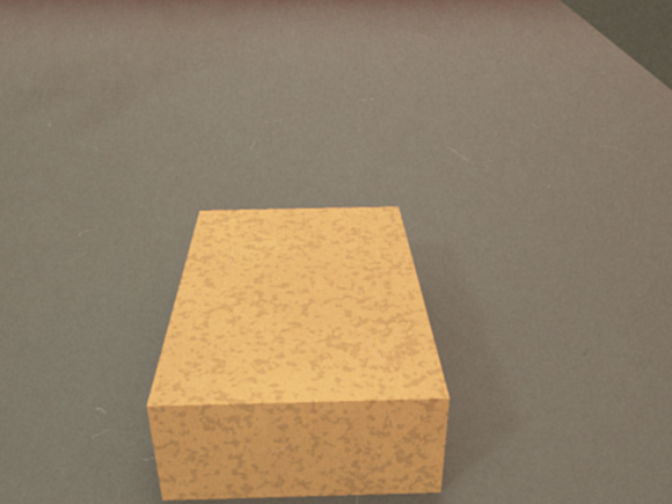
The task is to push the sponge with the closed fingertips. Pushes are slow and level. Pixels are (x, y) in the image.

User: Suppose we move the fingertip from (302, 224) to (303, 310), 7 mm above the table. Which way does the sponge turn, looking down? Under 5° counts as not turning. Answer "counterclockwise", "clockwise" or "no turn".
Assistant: no turn
